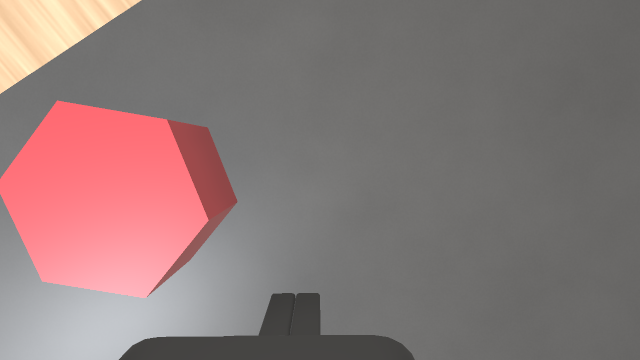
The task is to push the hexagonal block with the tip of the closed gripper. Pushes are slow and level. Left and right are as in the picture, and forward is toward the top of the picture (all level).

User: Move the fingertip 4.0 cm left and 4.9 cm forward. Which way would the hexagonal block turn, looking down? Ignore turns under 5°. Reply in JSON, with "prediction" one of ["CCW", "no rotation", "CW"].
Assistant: {"prediction": "CCW"}

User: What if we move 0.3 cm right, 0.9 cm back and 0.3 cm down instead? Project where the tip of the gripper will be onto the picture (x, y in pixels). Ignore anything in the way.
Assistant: (304, 327)

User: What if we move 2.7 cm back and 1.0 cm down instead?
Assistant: (298, 356)
